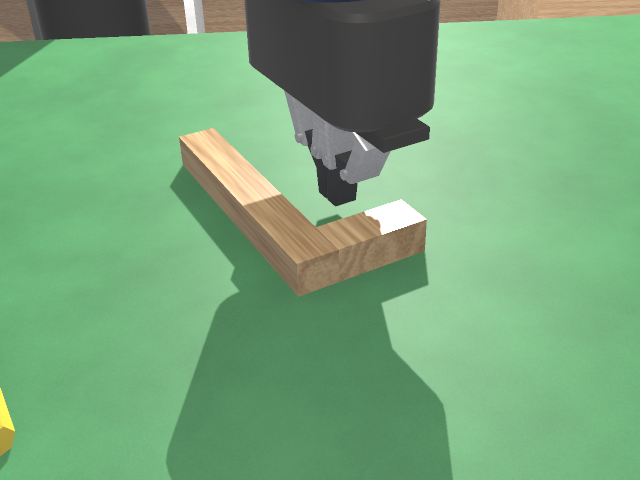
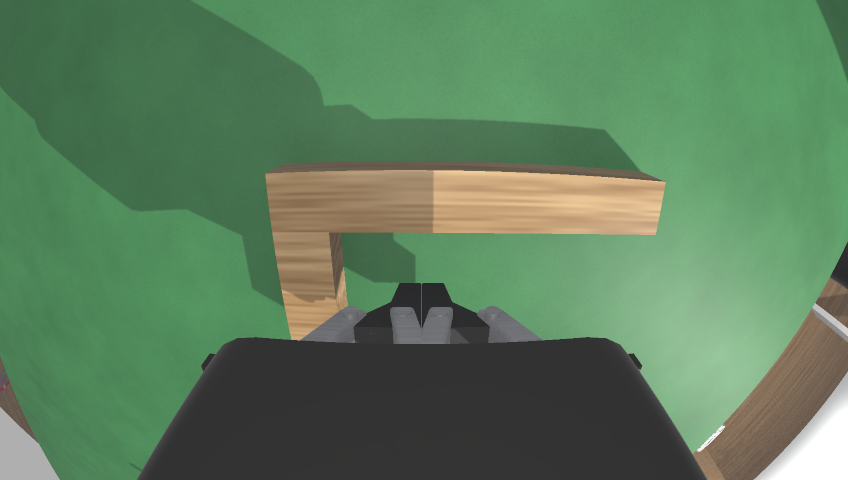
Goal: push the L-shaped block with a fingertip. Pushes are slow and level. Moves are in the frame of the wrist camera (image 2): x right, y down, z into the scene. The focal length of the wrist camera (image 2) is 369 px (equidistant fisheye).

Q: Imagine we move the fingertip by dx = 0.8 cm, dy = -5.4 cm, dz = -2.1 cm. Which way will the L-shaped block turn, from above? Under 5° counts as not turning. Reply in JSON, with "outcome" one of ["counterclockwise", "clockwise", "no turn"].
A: {"outcome": "no turn"}

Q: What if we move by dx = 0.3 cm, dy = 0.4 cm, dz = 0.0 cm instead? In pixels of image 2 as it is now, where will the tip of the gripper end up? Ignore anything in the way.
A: [429, 307]
